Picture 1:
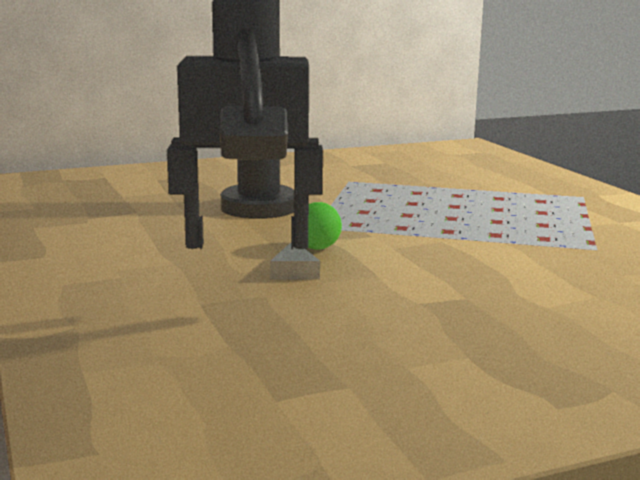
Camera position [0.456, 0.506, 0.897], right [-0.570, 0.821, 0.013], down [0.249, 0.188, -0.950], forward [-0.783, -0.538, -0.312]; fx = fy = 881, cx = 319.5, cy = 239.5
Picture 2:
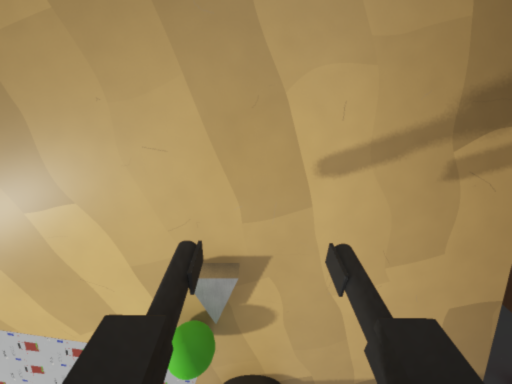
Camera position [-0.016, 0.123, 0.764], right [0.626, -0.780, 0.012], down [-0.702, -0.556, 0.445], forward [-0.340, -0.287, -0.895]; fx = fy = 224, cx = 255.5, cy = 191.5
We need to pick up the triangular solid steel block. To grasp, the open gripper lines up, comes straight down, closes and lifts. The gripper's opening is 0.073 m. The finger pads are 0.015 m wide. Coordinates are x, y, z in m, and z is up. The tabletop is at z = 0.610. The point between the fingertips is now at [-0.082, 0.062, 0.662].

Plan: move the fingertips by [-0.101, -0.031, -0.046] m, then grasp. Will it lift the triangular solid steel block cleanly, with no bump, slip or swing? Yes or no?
Yes

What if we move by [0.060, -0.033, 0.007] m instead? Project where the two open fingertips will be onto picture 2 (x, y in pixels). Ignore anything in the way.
[319, 217] and [459, 220]

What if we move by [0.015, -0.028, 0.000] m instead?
[257, 257] and [377, 259]
